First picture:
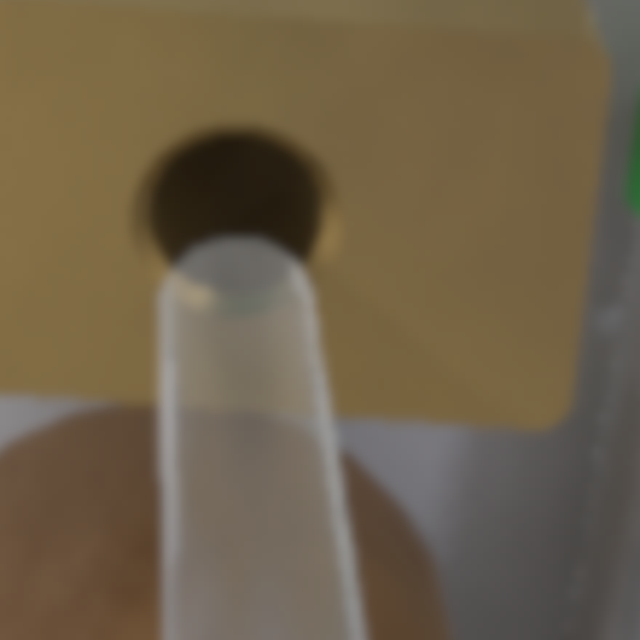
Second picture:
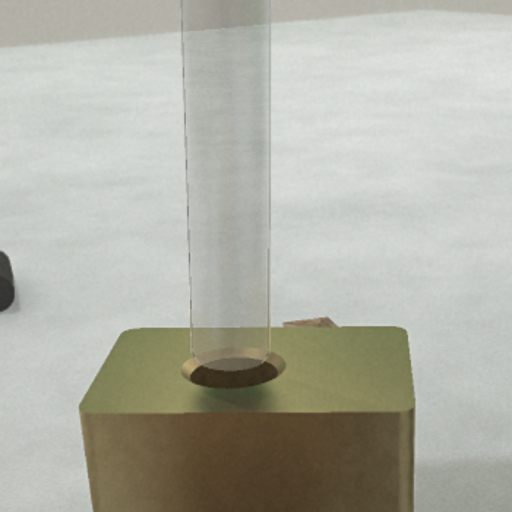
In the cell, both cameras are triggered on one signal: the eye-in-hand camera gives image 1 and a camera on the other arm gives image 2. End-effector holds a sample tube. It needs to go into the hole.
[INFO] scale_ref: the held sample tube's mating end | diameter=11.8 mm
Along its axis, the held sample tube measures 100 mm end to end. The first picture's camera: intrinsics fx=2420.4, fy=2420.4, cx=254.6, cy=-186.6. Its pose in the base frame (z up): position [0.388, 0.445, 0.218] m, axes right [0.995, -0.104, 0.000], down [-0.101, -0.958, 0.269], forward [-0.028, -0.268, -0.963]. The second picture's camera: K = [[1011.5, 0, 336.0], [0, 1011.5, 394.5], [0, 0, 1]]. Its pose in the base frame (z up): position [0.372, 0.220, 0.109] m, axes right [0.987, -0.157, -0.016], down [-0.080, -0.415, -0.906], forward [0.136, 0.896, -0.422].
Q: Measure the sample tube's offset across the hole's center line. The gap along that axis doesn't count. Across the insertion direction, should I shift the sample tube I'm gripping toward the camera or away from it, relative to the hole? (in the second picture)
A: I should shift it away from the camera.
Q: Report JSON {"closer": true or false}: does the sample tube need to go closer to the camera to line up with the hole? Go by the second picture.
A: {"closer": false}
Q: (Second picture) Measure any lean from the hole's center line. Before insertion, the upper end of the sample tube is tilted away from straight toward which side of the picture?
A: Right
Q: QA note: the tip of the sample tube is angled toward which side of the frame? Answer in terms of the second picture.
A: Left
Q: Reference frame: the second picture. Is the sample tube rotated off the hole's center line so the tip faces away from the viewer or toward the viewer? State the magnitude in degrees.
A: toward, 1°
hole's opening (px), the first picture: (236, 221)
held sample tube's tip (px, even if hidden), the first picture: (235, 302)
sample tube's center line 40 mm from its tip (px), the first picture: (260, 598)
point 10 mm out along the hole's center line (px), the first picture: (235, 280)
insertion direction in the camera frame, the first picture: [0.00, -0.27, 0.96]
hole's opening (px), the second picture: (233, 366)
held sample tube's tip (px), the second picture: (230, 357)
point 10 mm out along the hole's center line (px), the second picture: (229, 306)
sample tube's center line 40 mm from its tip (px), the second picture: (226, 79)
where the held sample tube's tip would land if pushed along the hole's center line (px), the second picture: (232, 380)
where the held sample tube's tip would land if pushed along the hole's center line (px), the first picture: (236, 280)
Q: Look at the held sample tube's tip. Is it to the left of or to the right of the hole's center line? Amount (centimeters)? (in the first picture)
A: 0.0 cm
